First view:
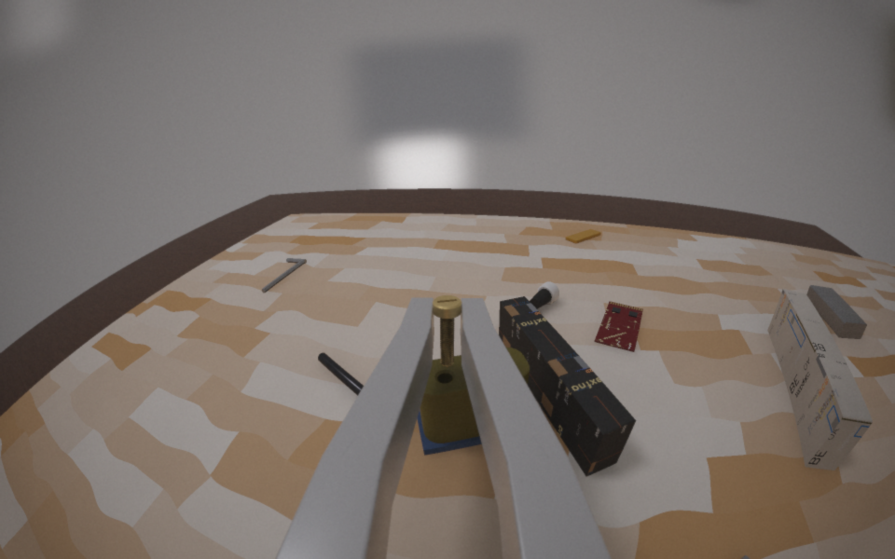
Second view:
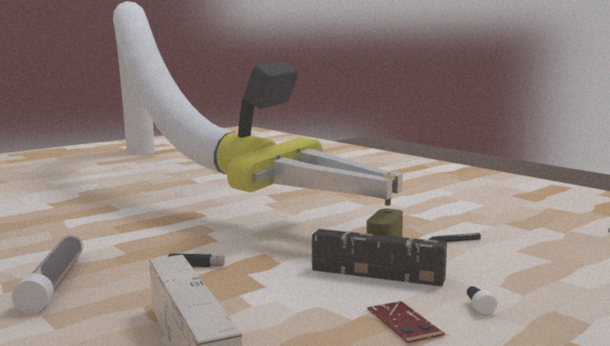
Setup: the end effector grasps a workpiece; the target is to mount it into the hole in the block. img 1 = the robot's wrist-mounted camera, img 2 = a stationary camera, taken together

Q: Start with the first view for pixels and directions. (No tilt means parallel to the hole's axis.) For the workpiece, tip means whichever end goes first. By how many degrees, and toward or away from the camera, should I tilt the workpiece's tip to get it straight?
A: 3 degrees, away from the camera.
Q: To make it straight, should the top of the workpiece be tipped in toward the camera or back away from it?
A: It should be tipped 3 degrees in toward the camera.
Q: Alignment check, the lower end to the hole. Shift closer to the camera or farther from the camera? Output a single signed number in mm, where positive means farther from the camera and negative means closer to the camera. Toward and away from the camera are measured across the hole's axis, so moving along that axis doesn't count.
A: -0.7
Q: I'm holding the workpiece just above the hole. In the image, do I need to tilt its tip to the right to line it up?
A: Yes
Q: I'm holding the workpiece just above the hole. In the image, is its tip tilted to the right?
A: No
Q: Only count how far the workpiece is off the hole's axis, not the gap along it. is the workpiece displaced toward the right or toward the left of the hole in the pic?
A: toward the right
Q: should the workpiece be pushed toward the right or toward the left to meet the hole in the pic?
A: toward the left
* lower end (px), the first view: [447, 362]
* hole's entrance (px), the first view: [444, 376]
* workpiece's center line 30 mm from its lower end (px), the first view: [447, 301]
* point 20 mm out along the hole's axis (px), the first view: [442, 340]
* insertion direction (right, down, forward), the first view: [0.05, 0.89, 0.45]
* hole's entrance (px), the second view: [387, 211]
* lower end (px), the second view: [387, 204]
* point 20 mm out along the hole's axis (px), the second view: [387, 191]
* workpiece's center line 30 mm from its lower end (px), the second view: [389, 173]
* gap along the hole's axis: 7.3 mm
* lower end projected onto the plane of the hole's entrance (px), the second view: [387, 212]
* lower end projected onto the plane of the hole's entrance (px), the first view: [448, 375]
